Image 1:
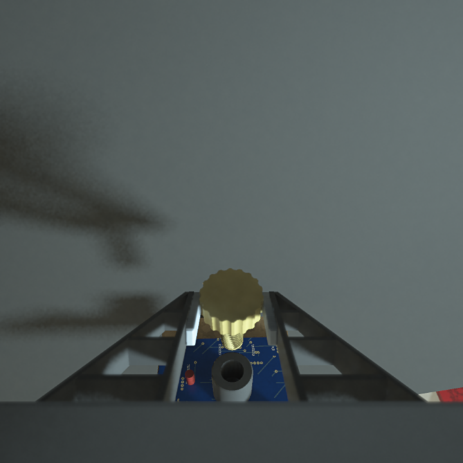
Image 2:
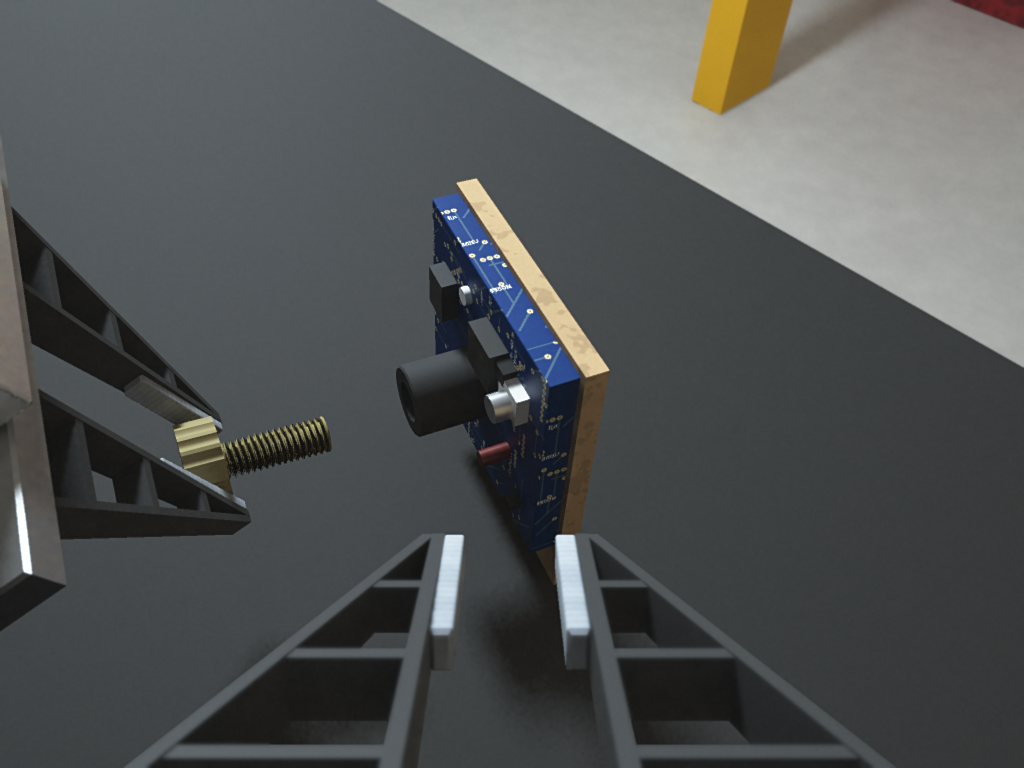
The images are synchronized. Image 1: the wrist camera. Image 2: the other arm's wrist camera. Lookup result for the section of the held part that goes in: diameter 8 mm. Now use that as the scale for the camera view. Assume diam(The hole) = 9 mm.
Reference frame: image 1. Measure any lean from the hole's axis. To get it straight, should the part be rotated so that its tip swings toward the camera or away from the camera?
Toward the camera
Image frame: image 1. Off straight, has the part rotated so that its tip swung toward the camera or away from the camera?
Away from the camera
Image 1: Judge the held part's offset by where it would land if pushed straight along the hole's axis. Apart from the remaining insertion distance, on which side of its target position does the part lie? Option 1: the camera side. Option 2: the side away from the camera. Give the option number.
2
